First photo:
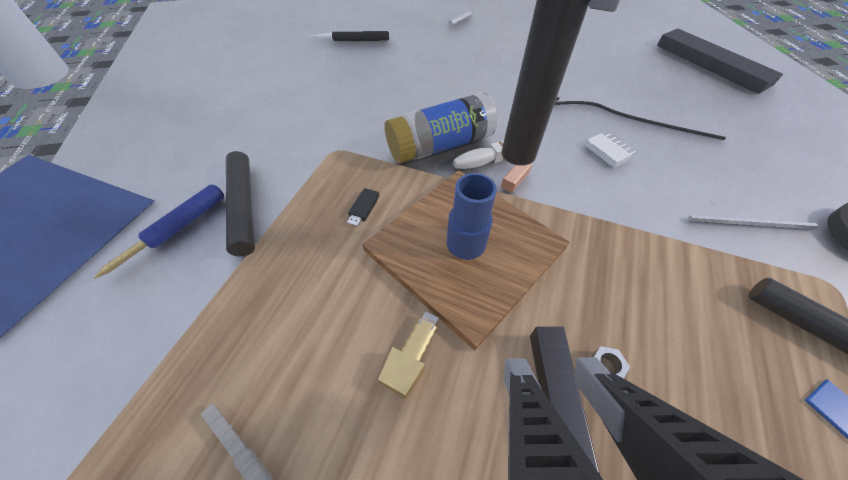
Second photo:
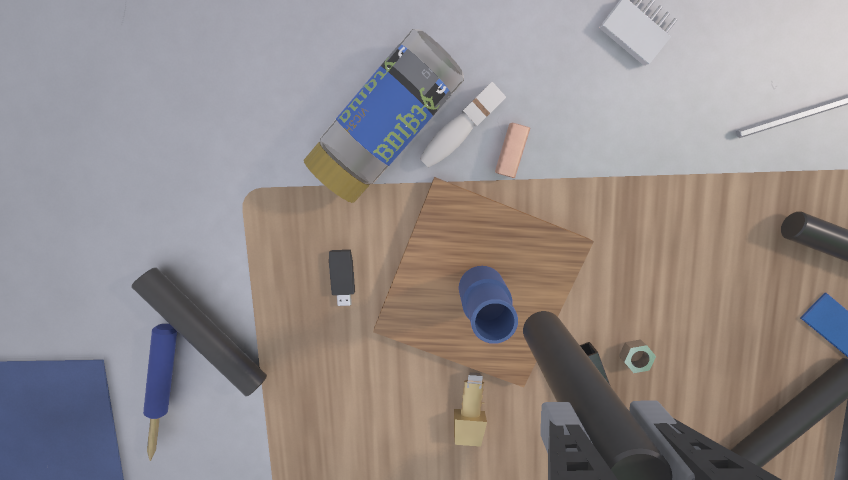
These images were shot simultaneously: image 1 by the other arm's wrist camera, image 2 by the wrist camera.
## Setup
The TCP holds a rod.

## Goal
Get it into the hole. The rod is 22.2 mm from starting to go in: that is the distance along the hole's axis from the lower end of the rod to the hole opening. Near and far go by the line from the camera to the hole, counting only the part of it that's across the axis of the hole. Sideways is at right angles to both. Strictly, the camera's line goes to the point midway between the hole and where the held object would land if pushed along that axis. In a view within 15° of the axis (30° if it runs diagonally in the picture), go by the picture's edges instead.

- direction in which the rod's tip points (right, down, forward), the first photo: [0.00, 0.58, 0.82]
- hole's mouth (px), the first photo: (476,186)
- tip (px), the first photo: (518,154)
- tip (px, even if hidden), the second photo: (542,329)
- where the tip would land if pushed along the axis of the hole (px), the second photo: (530,309)
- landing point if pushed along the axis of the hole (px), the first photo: (508,188)
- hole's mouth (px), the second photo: (494,322)

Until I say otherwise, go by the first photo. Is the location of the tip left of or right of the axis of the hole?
right

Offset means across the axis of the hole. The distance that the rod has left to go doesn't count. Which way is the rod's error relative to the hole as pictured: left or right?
Right
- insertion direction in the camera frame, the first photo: [0.00, 0.58, 0.82]
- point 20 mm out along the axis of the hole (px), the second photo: (501,340)

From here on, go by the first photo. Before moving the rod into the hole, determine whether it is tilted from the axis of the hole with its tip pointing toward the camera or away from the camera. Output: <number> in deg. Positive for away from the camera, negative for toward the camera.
0

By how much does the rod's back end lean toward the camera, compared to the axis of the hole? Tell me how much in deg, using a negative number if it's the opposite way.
0
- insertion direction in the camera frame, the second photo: [0.00, -0.21, 0.98]
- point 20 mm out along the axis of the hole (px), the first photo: (481,157)
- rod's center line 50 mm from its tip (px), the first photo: (550,43)
